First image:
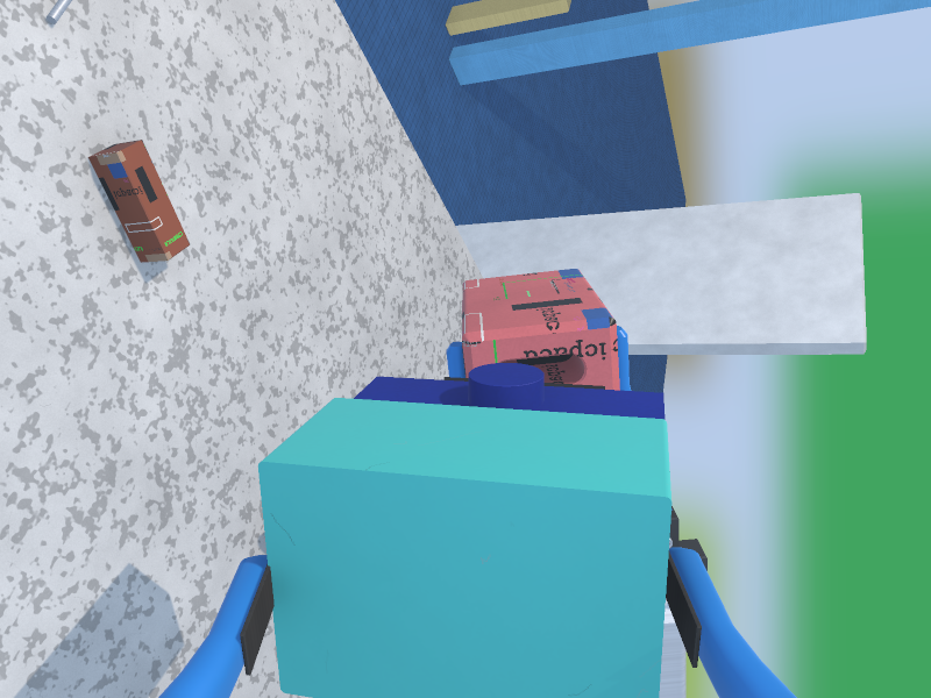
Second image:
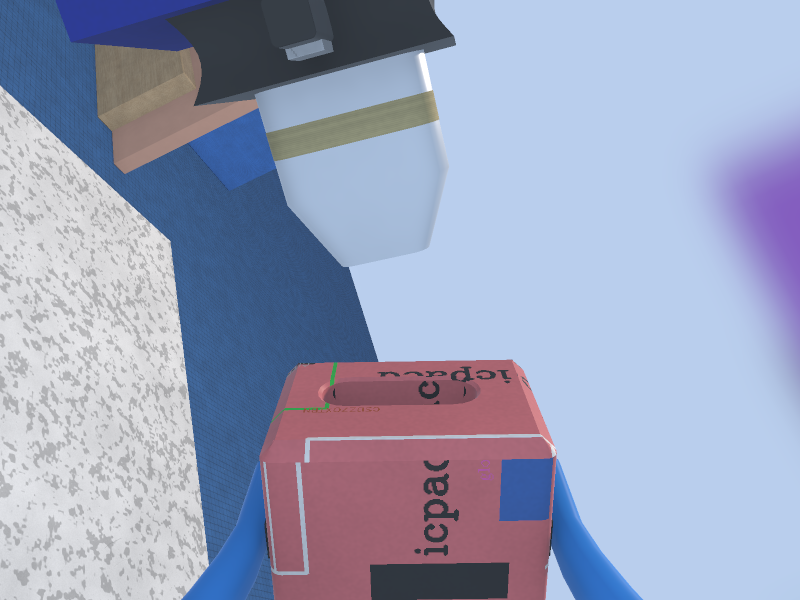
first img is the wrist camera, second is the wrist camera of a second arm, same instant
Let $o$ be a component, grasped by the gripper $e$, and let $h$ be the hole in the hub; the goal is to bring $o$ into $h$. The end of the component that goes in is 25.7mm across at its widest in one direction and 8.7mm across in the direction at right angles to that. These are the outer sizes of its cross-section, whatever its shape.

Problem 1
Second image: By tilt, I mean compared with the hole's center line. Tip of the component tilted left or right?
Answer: Right
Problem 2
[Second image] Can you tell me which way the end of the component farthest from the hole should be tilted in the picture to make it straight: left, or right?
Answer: Right
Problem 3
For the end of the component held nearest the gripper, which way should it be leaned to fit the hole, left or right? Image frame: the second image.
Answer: right
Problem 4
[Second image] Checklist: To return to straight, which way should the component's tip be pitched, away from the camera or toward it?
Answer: The tip should be pitched 3° away from the camera.
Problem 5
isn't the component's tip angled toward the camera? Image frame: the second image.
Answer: yes
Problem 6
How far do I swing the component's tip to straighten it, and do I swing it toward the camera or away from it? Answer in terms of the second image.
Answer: 3°, away from the camera
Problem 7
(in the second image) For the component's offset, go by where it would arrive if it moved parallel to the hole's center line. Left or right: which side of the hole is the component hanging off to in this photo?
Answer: left
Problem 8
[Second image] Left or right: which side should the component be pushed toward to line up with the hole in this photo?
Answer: right
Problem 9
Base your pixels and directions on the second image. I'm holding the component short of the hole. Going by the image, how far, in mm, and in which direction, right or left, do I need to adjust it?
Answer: 2 mm, right
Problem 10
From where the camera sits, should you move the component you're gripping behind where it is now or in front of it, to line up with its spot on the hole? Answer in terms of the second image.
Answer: In front
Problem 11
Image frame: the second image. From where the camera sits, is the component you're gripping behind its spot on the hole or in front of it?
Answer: Behind
